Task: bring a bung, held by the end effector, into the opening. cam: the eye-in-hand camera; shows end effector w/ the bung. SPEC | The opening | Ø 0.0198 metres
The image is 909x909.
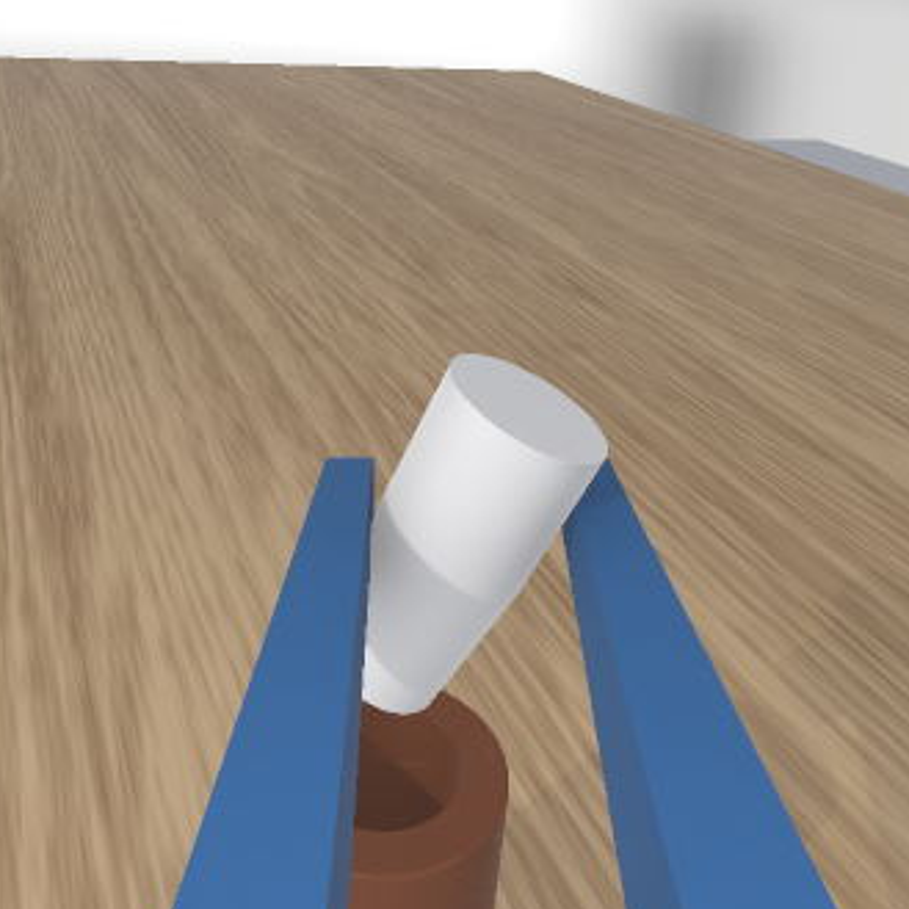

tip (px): (381, 663)

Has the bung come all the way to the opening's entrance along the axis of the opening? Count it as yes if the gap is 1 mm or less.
no
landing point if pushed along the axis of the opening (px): (374, 745)
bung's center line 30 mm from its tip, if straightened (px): (401, 436)

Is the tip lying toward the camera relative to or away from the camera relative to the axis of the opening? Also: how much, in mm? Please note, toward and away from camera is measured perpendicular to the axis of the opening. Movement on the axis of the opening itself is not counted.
away, 2.6 mm

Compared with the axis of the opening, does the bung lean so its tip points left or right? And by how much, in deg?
left, 22°

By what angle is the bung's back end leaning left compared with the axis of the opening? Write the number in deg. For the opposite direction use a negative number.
-22
